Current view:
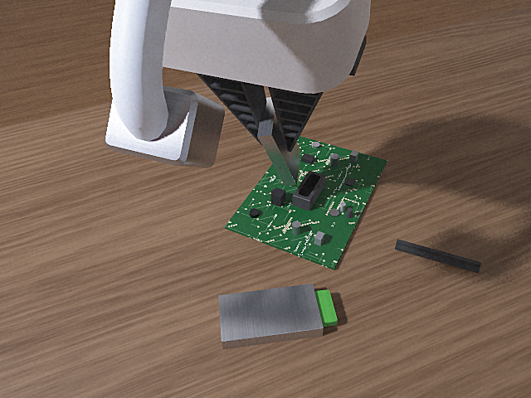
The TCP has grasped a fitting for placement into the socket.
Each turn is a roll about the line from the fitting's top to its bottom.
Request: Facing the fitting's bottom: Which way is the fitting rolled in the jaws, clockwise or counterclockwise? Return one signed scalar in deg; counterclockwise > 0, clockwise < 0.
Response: -15
